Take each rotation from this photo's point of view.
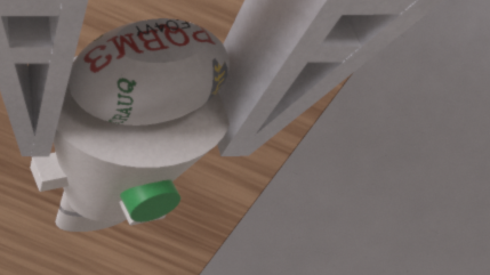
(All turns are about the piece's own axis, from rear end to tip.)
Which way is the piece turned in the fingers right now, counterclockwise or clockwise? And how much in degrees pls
14° counterclockwise
